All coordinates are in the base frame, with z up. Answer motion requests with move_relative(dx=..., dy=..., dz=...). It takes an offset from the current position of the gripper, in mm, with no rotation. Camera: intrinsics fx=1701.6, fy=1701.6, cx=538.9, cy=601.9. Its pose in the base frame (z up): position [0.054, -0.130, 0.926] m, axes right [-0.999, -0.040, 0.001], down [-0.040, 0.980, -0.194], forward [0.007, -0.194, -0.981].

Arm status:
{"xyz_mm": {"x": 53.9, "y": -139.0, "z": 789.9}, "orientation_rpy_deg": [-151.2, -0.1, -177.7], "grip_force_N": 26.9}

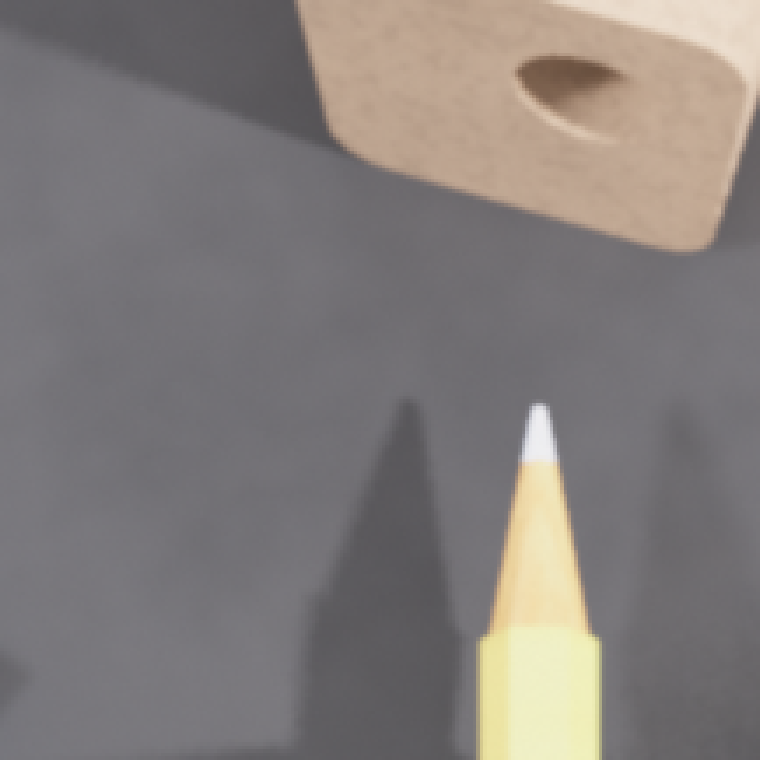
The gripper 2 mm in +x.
move_relative(dx=2.0, dy=0.0, dz=0.0)
